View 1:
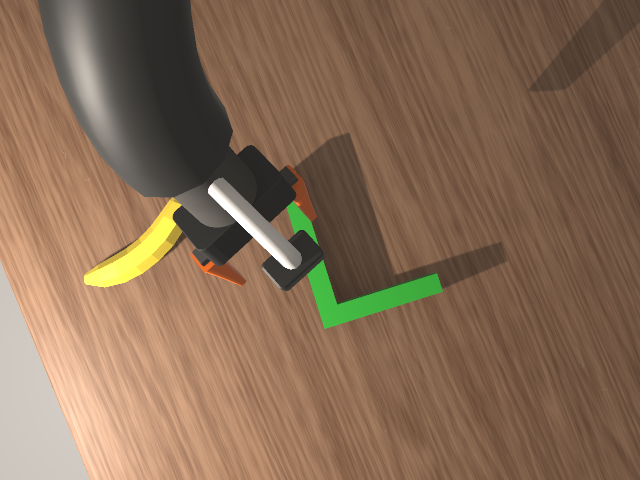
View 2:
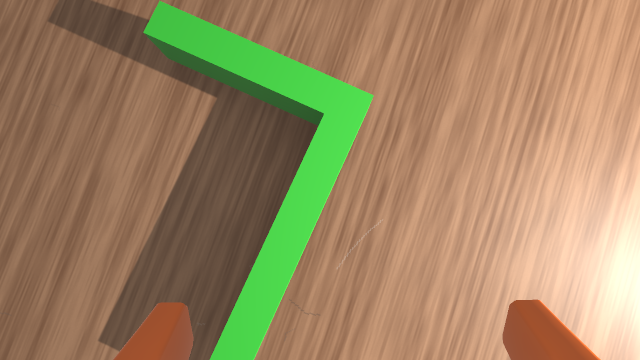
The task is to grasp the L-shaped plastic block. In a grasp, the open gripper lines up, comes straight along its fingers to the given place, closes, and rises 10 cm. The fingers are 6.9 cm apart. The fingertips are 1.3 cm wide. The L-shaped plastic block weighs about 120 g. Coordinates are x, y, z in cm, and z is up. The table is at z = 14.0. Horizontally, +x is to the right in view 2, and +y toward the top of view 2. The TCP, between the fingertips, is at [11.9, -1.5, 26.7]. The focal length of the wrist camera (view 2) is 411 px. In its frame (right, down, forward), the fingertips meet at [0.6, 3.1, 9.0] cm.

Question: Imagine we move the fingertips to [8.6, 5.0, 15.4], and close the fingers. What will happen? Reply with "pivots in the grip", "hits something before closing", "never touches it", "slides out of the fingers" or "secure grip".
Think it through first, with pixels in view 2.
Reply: Open fingertips: [199, 134] and [335, 132]
Their height above the table: 1.4 cm
Way in: a finger hits the L-shaped plastic block at [344, 159].
Answer: hits something before closing

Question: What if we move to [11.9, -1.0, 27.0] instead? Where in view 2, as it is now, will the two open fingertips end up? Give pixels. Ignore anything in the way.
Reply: [186, 299] and [510, 296]

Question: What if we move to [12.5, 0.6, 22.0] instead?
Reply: [254, 222] and [458, 220]

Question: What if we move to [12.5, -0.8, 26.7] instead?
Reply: [214, 288] and [527, 286]

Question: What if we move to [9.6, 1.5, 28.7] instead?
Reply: [31, 175] and [417, 172]

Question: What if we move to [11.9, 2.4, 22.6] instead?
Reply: [234, 167] and [445, 164]

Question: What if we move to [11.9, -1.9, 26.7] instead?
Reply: [190, 342] and [506, 339]
